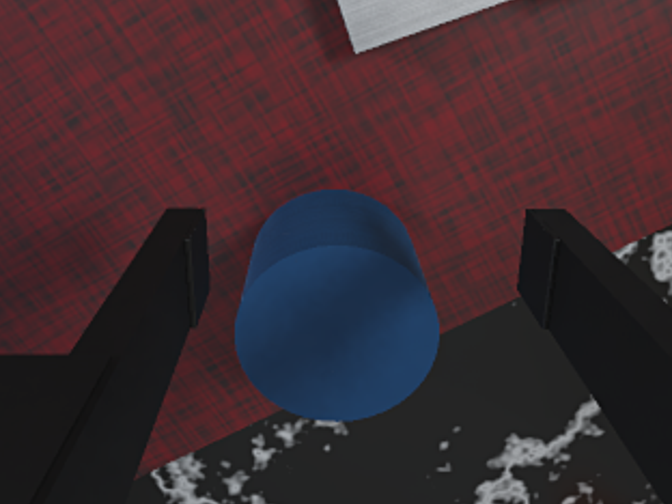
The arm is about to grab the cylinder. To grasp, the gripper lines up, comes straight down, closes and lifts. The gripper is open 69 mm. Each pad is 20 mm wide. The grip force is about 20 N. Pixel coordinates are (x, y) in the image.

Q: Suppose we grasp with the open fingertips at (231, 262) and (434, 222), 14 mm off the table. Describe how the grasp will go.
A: It's held firmly, and lifts cleanly.
